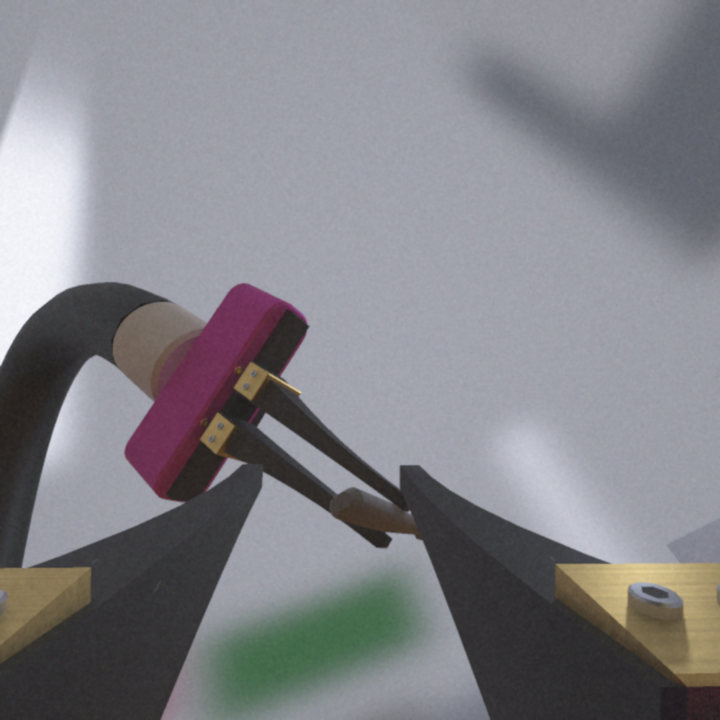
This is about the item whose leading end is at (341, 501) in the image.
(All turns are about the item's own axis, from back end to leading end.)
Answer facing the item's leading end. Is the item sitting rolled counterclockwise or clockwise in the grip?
clockwise
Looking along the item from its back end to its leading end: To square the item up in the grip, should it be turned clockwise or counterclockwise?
clockwise
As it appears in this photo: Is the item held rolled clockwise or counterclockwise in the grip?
clockwise
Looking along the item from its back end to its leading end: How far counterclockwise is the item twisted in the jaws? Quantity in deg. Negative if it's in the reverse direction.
30
